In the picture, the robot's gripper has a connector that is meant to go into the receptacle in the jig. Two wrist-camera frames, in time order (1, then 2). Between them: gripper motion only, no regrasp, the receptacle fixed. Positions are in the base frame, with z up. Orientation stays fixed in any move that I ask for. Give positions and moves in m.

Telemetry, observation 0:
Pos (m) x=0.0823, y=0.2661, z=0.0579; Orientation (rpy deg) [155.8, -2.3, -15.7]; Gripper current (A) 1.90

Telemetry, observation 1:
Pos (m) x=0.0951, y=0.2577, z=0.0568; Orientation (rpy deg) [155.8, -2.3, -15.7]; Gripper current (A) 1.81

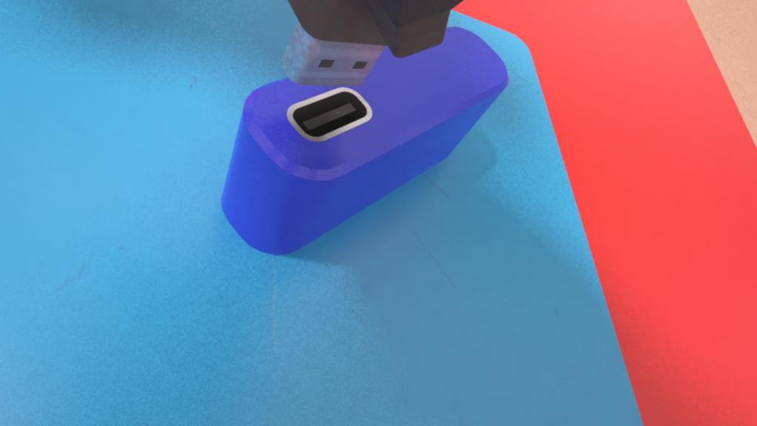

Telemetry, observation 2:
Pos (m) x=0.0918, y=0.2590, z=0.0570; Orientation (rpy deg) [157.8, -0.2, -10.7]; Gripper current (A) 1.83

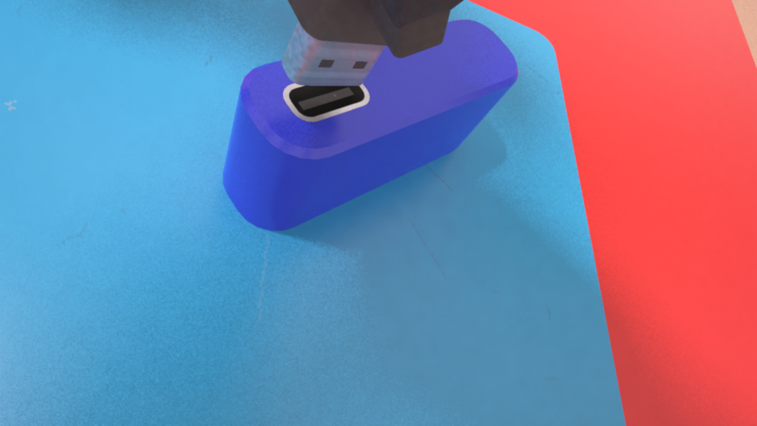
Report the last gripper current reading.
1.83 A
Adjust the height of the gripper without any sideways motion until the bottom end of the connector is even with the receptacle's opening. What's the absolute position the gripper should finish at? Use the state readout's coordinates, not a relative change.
x=0.0918, y=0.2590, z=0.0494
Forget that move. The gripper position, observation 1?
x=0.0951, y=0.2577, z=0.0568
